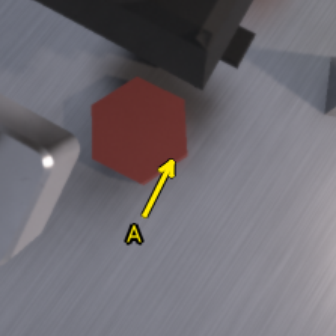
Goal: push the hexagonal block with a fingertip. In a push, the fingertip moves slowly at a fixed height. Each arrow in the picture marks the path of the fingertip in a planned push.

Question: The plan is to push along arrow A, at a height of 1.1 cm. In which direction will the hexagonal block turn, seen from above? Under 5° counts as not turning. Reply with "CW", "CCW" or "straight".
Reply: CCW
